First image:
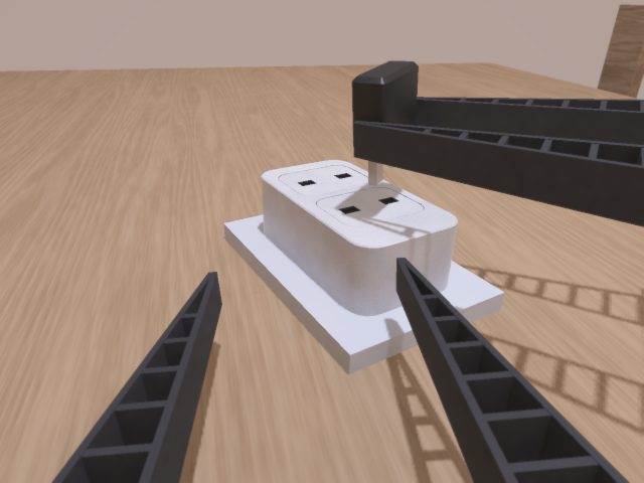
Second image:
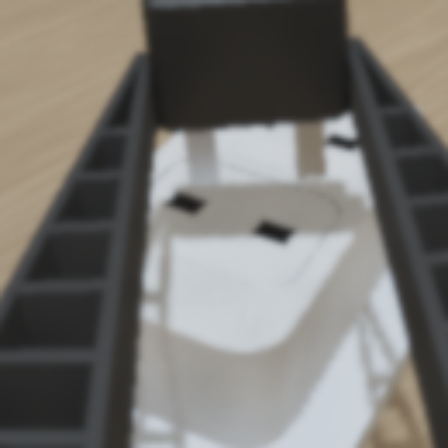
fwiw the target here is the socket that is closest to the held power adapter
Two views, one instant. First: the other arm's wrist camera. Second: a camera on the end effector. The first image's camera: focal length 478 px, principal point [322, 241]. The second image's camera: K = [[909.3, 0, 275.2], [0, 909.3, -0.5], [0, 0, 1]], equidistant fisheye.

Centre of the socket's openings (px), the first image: [369, 205]
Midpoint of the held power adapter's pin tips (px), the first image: [385, 174]
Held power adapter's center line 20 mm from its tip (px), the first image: [386, 130]
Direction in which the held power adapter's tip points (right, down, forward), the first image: [0.05, 0.87, 0.50]
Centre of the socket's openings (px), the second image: [228, 217]
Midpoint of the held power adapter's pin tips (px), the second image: [258, 178]
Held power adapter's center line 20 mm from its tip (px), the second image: [251, 94]
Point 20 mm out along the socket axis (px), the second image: [227, 143]
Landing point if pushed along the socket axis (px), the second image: [257, 228]
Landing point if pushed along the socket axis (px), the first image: [383, 202]
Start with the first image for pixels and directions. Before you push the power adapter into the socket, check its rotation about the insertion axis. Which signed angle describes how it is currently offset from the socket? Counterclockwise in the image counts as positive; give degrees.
+30°
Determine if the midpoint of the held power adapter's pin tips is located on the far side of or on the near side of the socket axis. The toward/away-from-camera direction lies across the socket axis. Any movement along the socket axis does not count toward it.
Far side
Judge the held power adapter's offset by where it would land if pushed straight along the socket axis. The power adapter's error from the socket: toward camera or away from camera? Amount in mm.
Away from camera, 4.2 mm.
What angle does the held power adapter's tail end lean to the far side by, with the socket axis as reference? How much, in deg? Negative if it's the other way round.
-3
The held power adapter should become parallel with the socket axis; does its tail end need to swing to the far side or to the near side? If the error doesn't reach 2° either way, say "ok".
Far side
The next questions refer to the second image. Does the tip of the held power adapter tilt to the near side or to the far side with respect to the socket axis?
Near side
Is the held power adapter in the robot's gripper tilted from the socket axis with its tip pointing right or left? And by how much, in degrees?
4° right
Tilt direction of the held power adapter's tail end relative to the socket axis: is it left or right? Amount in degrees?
4° left
